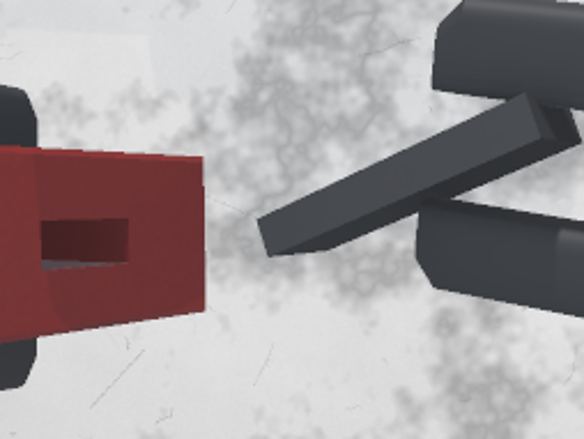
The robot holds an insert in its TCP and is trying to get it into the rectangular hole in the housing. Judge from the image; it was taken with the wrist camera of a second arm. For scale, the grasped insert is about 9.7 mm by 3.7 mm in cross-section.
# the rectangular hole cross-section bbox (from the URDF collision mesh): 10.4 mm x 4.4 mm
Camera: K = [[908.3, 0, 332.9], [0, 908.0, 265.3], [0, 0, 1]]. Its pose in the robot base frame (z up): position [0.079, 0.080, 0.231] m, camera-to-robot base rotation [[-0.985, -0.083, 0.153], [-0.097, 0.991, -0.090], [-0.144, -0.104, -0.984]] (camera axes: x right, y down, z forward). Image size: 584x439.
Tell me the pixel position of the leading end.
(293, 235)
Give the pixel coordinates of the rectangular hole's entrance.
(87, 243)
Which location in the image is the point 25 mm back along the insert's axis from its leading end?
(525, 132)
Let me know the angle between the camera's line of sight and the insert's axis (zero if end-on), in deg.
55.6 degrees
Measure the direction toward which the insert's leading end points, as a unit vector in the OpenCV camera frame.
[-0.78, 0.32, 0.54]
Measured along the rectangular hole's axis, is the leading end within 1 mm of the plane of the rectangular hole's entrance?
no
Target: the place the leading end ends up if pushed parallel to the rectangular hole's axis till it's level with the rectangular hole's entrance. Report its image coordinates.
(187, 234)
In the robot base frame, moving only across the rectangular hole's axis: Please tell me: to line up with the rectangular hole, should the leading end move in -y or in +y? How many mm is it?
+y, 2.9 mm
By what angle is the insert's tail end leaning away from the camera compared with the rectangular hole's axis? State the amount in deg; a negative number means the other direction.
-1.0
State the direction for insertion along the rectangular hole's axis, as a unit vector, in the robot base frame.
[0.91, 0.00, -0.42]
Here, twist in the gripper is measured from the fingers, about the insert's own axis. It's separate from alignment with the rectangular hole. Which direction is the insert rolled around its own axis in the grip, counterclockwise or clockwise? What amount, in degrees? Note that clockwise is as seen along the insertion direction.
clockwise, 17.2 degrees
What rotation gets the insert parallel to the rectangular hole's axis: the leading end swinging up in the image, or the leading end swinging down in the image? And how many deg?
up, 20.3 degrees
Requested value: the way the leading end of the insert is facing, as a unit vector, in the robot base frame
[0.82, 0.34, -0.45]
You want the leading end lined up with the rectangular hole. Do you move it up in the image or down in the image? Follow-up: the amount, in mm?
down, 1.1 mm
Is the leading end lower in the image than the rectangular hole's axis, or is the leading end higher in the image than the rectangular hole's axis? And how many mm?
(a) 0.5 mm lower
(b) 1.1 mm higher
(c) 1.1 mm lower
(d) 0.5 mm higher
b
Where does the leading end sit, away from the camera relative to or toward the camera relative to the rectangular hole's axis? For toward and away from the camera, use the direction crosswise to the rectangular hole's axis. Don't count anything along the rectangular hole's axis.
away
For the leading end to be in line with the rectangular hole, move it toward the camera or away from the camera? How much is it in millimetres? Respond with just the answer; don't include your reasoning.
toward, 13.3 mm
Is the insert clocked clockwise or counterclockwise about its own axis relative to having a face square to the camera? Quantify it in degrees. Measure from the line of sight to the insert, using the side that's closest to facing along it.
clockwise, 11.4 degrees
